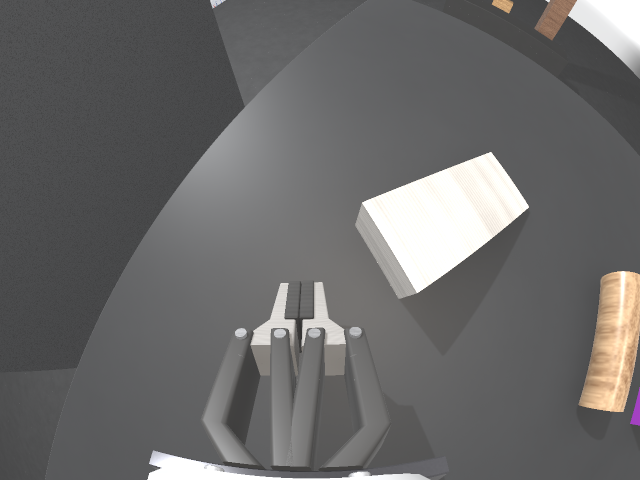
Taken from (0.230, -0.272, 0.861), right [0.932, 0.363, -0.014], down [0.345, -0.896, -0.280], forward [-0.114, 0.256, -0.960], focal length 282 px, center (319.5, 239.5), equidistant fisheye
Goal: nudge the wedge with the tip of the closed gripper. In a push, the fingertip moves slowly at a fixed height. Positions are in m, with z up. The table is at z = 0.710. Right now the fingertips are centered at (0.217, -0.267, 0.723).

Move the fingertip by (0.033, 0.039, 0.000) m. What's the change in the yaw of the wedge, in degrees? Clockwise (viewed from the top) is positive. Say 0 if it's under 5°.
0

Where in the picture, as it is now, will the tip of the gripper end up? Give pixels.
(391, 251)

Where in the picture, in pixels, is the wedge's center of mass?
(442, 220)

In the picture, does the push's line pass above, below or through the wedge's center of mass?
Through it

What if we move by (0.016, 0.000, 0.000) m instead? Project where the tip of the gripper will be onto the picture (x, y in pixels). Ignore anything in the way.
(333, 312)
